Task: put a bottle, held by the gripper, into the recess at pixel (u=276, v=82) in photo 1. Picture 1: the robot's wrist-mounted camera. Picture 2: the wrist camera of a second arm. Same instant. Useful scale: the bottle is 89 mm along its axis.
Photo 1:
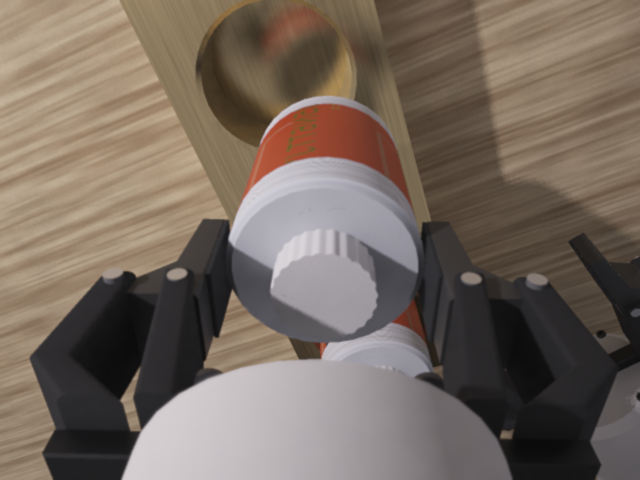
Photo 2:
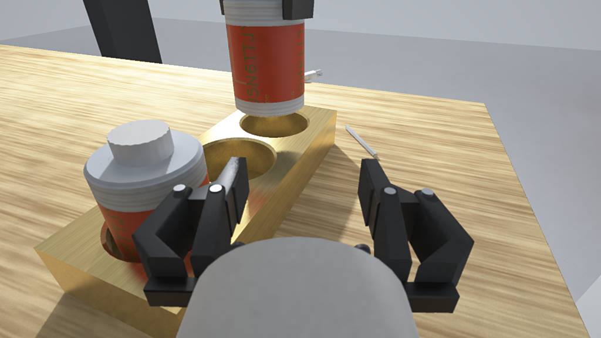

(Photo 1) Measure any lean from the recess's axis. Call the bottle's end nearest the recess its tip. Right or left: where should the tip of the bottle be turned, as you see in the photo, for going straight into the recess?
left
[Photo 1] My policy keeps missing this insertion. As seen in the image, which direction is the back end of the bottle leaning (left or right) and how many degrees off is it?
Left, 2.8 degrees
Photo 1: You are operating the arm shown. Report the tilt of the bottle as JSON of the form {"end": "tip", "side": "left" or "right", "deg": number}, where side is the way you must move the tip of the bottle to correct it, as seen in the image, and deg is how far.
{"end": "tip", "side": "left", "deg": 2.8}
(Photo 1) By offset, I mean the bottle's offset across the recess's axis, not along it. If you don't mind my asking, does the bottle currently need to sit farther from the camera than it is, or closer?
closer
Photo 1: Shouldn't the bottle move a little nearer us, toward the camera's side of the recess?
Yes
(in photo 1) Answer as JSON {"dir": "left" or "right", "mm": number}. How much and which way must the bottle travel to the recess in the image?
{"dir": "left", "mm": 21.4}
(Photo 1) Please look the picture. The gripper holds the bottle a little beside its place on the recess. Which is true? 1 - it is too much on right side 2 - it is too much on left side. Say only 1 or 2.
1
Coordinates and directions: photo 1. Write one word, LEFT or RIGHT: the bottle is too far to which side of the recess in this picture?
RIGHT
